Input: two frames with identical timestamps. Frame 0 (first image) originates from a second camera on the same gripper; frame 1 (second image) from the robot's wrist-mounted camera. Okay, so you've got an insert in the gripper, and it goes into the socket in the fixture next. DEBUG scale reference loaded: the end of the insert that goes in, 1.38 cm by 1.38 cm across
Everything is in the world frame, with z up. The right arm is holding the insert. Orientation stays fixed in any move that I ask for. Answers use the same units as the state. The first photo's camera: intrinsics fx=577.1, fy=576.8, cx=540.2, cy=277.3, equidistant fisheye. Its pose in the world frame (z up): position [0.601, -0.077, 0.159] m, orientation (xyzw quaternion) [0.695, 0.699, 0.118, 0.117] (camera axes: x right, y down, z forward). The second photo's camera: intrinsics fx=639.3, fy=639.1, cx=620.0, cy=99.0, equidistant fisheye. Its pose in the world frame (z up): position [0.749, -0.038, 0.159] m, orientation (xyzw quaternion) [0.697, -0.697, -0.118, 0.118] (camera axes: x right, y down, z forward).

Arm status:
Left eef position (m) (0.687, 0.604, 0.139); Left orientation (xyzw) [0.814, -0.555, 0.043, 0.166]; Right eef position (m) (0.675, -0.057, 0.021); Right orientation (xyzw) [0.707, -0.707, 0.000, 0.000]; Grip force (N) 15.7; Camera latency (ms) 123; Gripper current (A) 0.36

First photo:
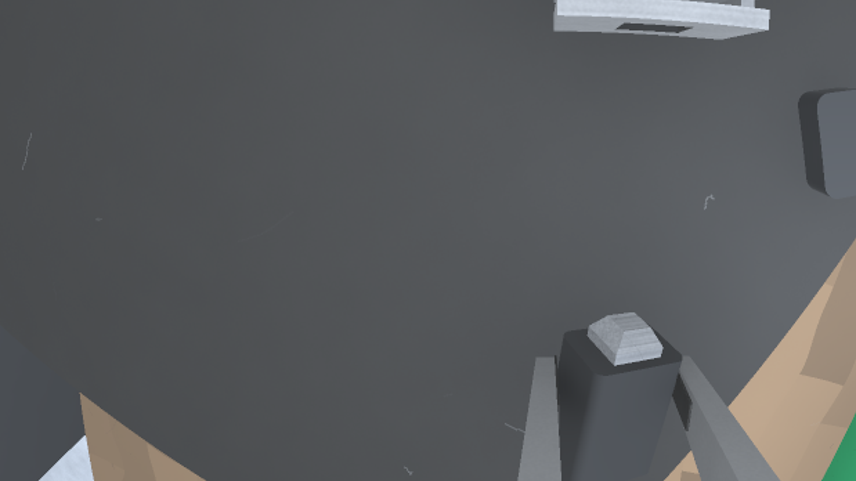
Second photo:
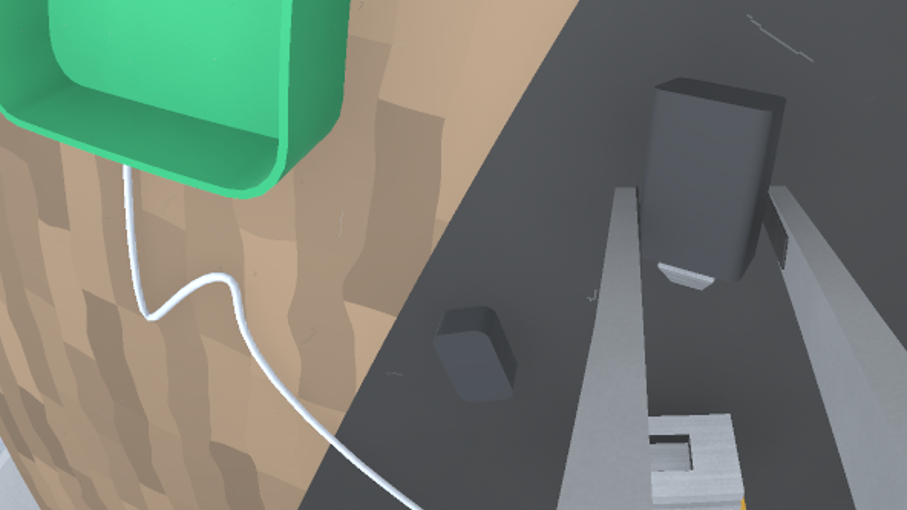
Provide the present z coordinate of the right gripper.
0.021

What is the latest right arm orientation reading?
[0.707, -0.707, 0.000, 0.000]

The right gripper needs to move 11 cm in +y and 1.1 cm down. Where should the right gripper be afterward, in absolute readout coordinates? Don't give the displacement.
(0.675, 0.053, 0.010)
